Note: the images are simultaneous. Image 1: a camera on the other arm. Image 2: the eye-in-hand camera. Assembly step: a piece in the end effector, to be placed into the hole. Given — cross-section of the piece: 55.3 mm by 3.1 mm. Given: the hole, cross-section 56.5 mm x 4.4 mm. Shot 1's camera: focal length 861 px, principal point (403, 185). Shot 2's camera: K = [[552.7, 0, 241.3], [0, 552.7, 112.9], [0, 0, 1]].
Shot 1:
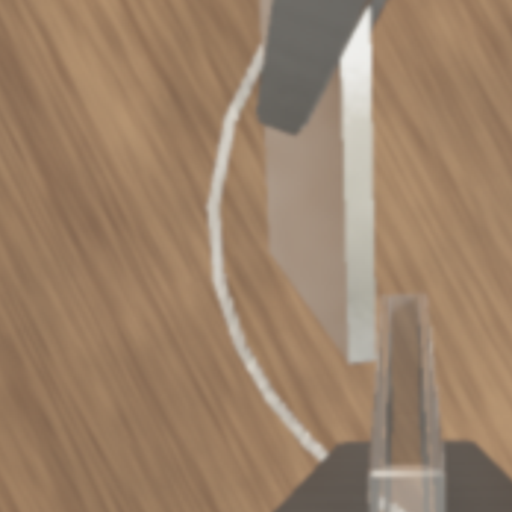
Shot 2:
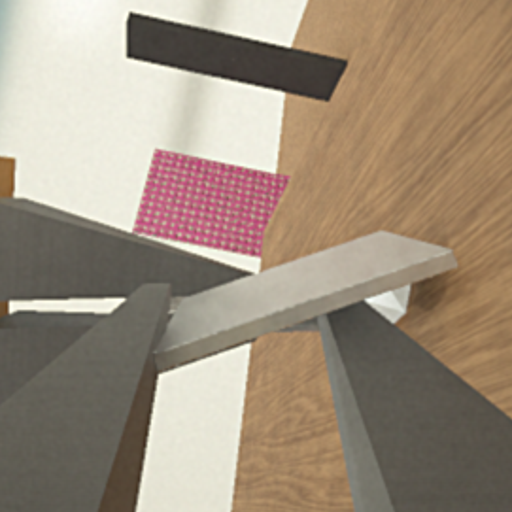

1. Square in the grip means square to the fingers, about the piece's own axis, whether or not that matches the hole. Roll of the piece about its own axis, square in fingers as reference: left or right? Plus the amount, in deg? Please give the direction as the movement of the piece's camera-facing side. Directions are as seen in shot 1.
Right, 18 degrees
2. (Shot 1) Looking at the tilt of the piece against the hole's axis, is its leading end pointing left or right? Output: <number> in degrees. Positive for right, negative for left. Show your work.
Leading end at (311, 295)
20 mm back along its center line: (307, 155)
If it were straight, that would be at (307, 155)
The difference has a component of 0.0 px right
At about 7.29 px/mm, that's 0.0 / 7.29 = 0.0 mm
Its rear end leans asin(0.0 / 20) = 0° that way
Answer: 0
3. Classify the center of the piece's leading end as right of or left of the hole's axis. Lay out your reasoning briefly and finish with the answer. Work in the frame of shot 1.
Leading end at (311, 295), hole at (405, 358)
Gap along the axis ≈ 4.8 mm
Pushed straight in, it lands at (312, 328)
Its miss has a component of 91.5 px left
Scale that way ≈ 7.4 px/mm
Offset = 91.5 / 7.4 = 12.4 mm
Answer: Left
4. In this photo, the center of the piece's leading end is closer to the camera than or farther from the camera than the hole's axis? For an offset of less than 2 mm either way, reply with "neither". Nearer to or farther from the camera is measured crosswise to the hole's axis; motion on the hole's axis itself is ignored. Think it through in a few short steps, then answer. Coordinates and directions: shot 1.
Shot 1: leading end at (311, 295), hole at (405, 358)
Shot 2: leading end at (284, 270), hole at (238, 318)
Let g be the gap along the axis, d the offset away from shot 1's camera, and s the offset to the right in shot 1
s ≈ -12.4 mm
In shot 1 it looks 8.9 mm out along the axis: 0.94 g + 0.35 d + 0.02 s = 8.9
In shot 2 it looks 11.9 mm across the axis (right is positive): 1.0 d + 0.09 s = 11.9
Solving: g = 4.9 mm, d = 13.0 mm
Answer: Farther
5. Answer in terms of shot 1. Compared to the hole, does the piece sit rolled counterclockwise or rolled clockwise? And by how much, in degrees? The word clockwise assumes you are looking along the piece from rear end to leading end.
Counterclockwise, 18 degrees
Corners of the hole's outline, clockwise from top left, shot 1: (390, 295), (418, 295), (429, 464), (383, 465)
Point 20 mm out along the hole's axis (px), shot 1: (403, 205)
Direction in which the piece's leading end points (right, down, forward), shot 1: [0.01, 0.99, 0.16]
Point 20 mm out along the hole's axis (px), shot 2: (237, 338)
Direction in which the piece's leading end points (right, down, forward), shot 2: [0.00, 0.14, 0.99]
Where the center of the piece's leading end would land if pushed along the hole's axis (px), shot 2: (283, 267)
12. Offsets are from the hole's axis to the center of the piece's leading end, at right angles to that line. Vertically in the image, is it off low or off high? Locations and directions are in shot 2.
High
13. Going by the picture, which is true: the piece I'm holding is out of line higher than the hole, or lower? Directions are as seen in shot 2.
higher
